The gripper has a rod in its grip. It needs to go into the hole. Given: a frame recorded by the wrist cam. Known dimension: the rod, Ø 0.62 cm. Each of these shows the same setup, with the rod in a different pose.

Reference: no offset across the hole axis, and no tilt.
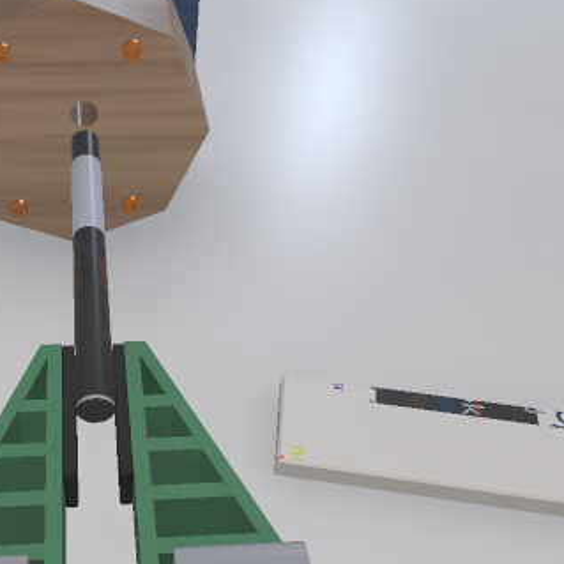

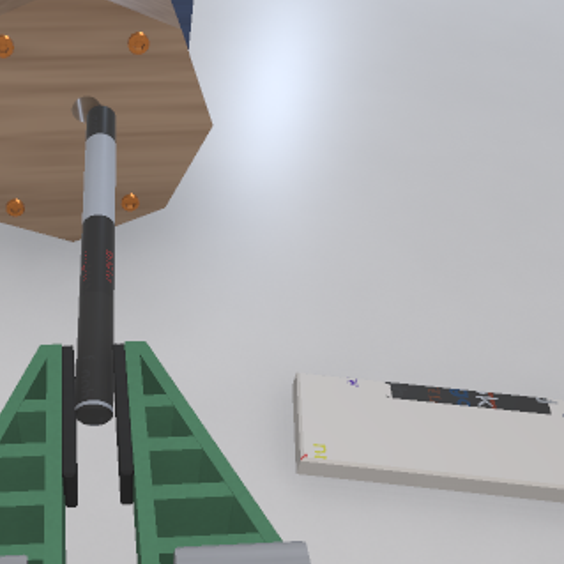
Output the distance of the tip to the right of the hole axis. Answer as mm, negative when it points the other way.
2.9
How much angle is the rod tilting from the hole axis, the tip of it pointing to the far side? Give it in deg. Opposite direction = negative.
-5
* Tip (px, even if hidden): [101, 116]
